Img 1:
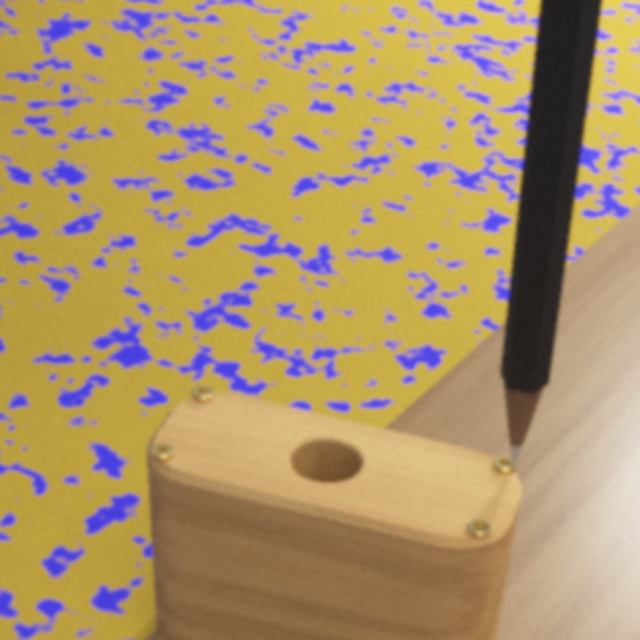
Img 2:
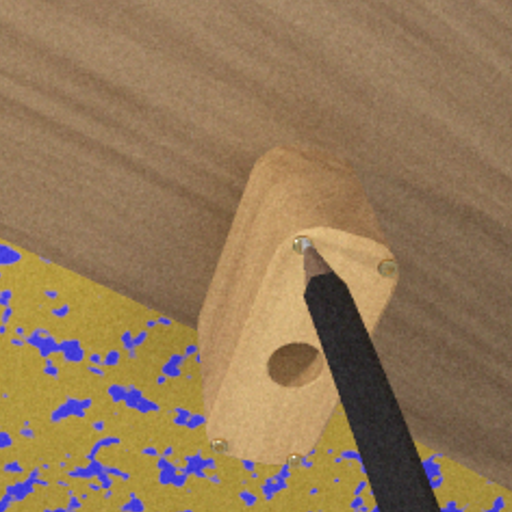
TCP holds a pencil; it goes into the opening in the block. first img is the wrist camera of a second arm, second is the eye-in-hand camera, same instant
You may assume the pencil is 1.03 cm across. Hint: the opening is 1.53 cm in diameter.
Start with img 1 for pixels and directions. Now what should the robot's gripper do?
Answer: Swing the pencil's tail end 2° right and 4° to the far side, pivoting on its leading end. Move the pencil 40 mm left and 4 mm to the near side. Then guide it straight in.
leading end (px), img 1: (514, 462)
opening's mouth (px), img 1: (326, 459)
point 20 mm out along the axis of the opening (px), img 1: (330, 378)
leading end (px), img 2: (304, 239)
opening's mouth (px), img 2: (295, 366)
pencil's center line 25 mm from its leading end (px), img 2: (328, 297)
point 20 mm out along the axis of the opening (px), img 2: (305, 413)
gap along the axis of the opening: 2 mm
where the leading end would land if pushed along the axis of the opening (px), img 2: (303, 236)
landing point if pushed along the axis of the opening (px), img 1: (513, 468)
